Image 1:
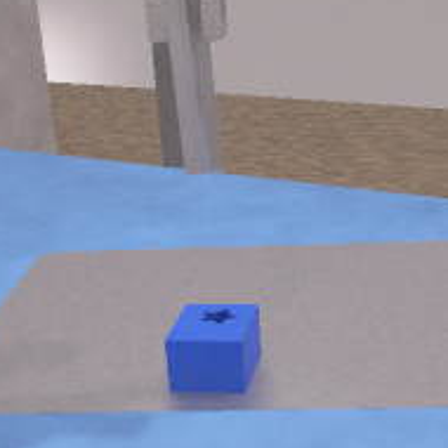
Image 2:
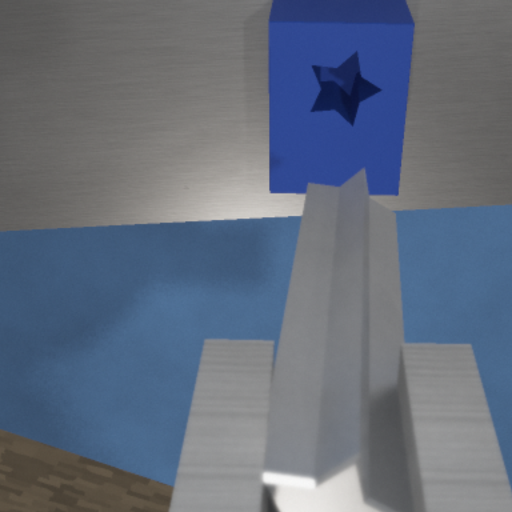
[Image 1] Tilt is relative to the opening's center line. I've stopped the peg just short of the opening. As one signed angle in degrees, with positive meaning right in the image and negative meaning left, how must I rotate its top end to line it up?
2.4°

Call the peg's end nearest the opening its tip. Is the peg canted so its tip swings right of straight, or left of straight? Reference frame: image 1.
Right

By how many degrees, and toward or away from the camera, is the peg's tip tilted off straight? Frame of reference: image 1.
3.7 degrees, toward the camera.

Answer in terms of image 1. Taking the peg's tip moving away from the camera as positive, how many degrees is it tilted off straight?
-3.7°

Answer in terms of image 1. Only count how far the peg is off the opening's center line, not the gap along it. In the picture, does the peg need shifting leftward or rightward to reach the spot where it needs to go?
It needs shifting rightward.
